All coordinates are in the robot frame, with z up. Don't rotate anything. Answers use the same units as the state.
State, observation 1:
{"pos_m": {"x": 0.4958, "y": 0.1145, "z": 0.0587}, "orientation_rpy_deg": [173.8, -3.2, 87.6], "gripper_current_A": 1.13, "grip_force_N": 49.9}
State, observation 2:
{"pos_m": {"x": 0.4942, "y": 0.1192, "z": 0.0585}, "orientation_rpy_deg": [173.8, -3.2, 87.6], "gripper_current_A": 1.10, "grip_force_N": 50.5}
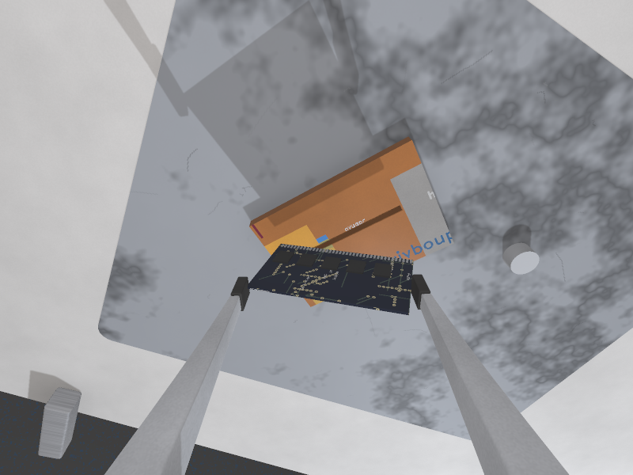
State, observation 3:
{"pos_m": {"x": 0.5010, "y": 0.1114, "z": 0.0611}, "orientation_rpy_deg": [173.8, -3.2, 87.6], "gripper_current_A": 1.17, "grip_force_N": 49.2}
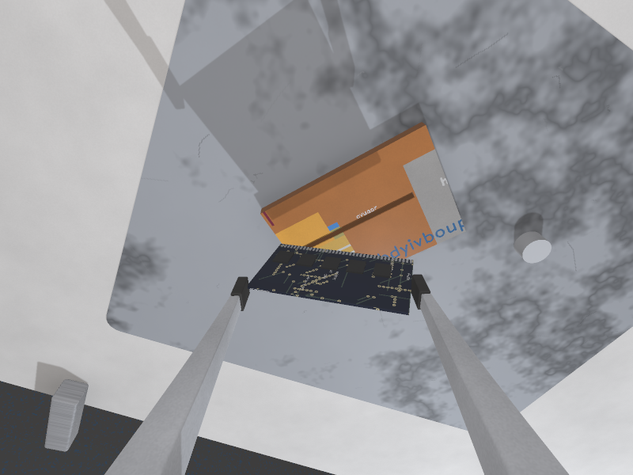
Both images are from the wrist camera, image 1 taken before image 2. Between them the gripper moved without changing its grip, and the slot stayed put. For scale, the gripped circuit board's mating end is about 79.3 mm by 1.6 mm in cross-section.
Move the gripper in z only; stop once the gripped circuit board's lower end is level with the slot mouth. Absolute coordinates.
{"x": 0.5010, "y": 0.1114, "z": 0.0389}
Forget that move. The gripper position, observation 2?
{"x": 0.4942, "y": 0.1192, "z": 0.0585}
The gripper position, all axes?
{"x": 0.5010, "y": 0.1114, "z": 0.0611}
